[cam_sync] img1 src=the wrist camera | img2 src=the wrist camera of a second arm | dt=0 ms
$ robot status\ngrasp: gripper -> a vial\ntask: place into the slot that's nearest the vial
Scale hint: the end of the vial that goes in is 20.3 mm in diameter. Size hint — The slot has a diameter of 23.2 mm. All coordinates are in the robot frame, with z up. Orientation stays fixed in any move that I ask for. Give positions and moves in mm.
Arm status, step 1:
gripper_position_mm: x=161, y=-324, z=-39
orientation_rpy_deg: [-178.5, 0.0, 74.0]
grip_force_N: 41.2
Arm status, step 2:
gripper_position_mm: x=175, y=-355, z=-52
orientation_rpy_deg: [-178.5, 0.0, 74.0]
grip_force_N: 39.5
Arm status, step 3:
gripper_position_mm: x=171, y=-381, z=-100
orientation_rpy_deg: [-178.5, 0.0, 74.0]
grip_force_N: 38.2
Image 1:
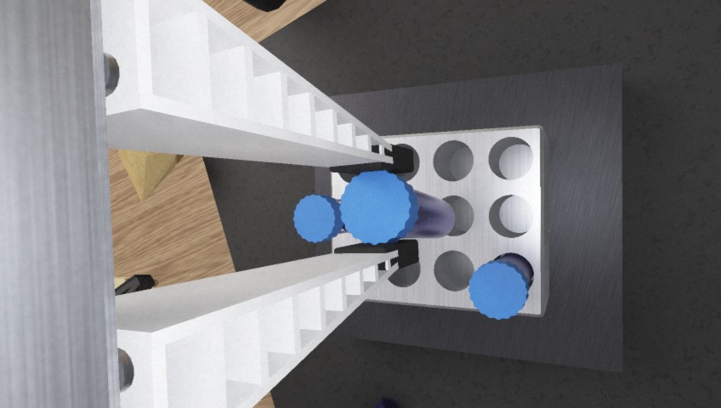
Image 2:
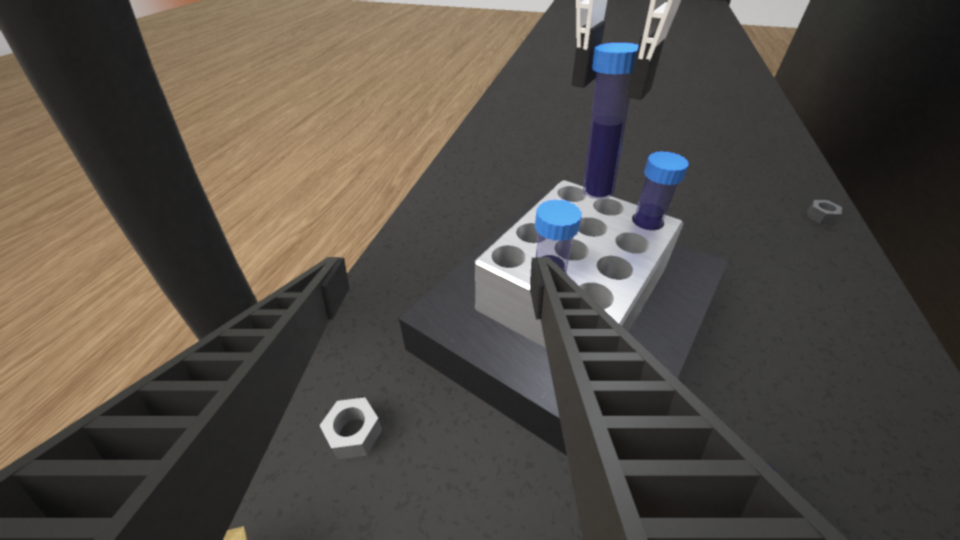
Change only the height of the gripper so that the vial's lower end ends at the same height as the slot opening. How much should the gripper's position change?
x=0, y=0, z=-30
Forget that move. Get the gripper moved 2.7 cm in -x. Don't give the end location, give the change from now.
x=-27, y=0, z=0
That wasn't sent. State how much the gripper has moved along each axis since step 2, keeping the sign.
x=-4, y=-26, z=-48
